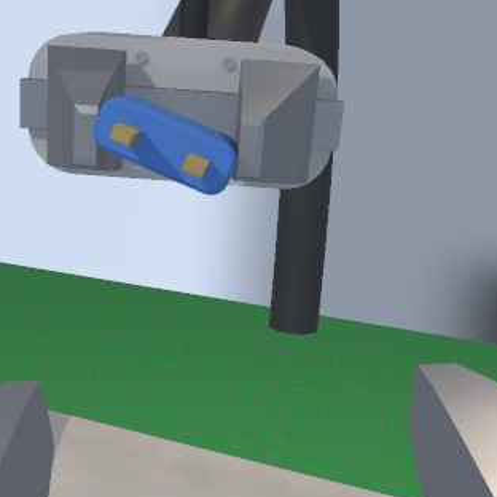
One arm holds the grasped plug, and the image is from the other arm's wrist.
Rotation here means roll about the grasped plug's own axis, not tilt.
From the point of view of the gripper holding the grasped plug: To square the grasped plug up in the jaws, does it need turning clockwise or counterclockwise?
Clockwise

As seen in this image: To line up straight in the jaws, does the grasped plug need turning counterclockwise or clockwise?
Counterclockwise

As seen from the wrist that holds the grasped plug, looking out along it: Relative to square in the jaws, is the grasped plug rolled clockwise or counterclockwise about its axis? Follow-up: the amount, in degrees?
19.4° counterclockwise

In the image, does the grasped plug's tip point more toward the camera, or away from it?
Toward

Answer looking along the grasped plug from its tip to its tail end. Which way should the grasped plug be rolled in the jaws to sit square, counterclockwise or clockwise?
Counterclockwise
